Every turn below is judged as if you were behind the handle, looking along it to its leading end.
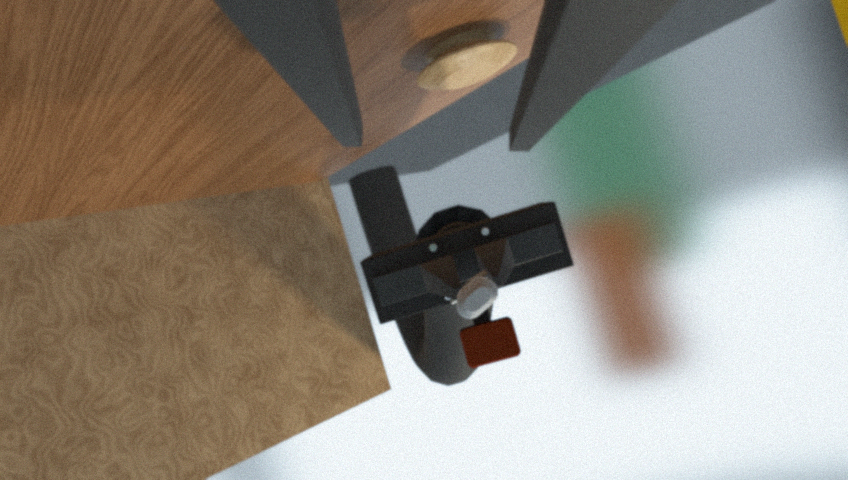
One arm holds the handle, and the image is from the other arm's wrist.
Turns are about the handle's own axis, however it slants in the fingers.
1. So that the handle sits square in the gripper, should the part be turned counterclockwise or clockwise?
counterclockwise
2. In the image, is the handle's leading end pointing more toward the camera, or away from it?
toward
